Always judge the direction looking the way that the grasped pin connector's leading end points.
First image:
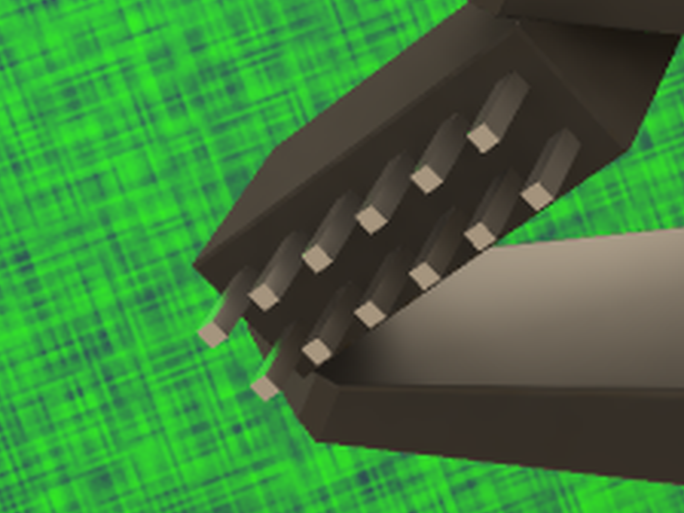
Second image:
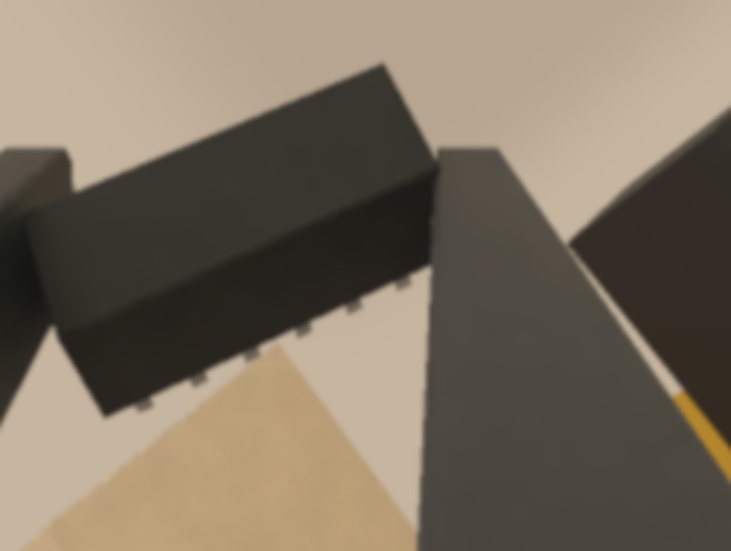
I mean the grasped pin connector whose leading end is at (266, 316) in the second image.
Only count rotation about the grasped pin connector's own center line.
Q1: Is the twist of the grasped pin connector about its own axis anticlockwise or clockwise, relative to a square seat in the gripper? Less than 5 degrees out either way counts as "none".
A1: anticlockwise
